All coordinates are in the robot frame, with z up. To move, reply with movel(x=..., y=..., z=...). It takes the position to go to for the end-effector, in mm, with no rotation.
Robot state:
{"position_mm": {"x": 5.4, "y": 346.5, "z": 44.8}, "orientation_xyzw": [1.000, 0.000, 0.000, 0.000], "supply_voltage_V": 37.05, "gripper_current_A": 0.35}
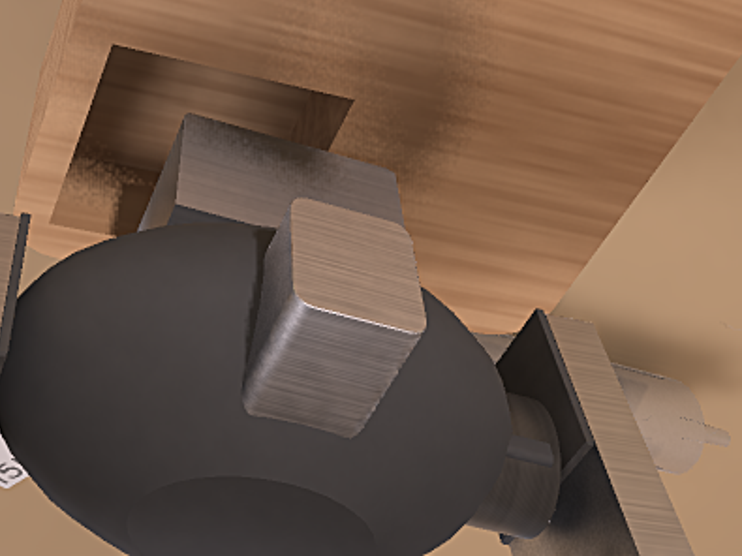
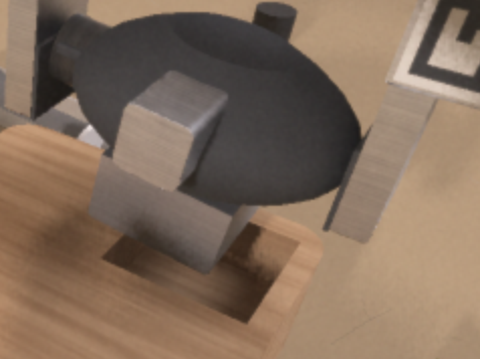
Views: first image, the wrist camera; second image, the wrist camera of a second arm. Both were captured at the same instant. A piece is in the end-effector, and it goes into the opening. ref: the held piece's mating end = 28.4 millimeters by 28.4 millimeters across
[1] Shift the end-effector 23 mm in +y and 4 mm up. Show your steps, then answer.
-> Now at {"x": 5.4, "y": 346.5, "z": 44.8}
Move by {"x": 0.0, "y": 23.0, "z": 4.0}
x: 5.4 + 0.0 = 5.4
y: 346.5 + 23.0 = 369.5
z: 44.8 + 4.0 = 48.8
Answer: movel(x=5.4, y=369.5, z=48.8)
